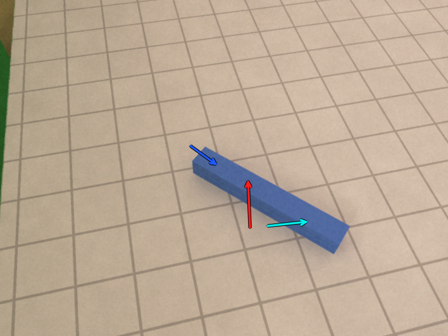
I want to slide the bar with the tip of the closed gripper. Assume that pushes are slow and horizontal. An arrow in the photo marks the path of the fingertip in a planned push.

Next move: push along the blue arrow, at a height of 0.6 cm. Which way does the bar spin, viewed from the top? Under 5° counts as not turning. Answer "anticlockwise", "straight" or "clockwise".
straight
